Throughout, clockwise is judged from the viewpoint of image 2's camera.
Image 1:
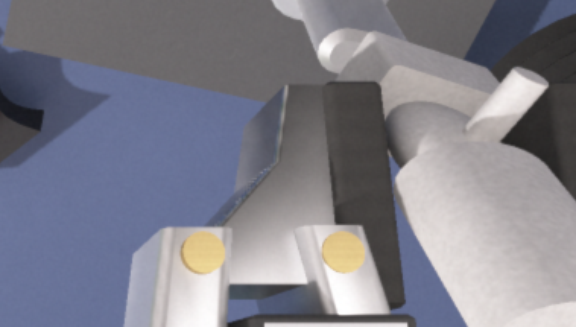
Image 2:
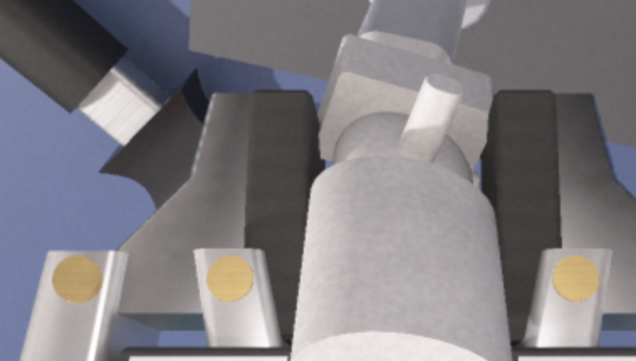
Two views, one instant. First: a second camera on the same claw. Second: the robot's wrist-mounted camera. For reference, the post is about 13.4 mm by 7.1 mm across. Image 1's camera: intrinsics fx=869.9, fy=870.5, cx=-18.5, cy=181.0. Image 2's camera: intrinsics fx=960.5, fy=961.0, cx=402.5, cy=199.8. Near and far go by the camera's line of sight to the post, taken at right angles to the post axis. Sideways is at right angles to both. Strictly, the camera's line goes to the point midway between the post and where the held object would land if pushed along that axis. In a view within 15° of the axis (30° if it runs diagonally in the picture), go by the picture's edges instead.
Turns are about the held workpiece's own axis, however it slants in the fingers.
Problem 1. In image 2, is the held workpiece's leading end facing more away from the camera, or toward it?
away
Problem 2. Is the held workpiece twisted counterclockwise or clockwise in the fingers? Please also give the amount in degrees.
clockwise, 19°
